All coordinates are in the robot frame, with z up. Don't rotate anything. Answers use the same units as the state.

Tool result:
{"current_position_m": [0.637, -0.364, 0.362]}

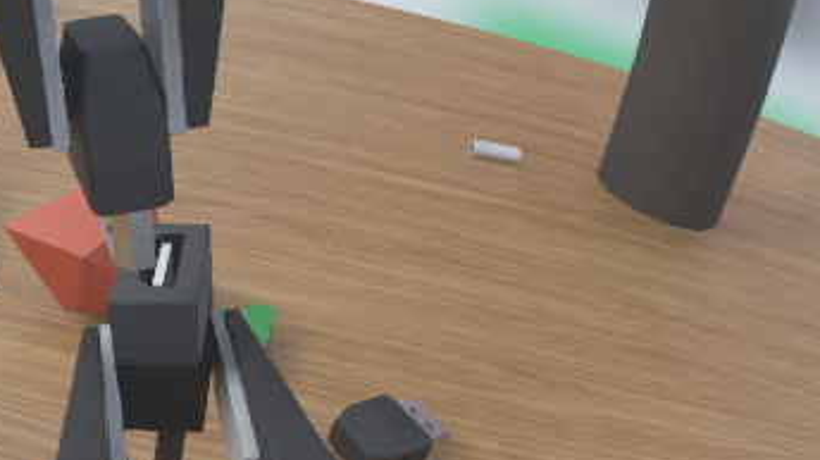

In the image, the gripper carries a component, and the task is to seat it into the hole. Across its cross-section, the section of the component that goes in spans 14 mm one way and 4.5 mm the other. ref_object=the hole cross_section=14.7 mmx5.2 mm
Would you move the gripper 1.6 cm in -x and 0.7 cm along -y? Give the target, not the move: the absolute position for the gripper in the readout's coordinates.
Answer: [0.621, -0.371, 0.362]
